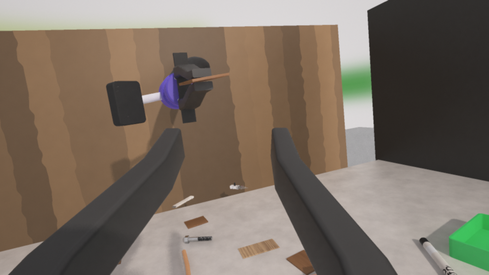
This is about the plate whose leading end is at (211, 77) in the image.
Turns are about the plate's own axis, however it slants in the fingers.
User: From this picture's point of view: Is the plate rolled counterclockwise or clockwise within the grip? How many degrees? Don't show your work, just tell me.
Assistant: counterclockwise, 7 degrees
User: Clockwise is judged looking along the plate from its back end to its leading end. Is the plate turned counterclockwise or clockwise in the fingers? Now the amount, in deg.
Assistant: clockwise, 7 degrees
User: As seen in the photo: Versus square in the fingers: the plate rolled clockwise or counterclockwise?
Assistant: counterclockwise
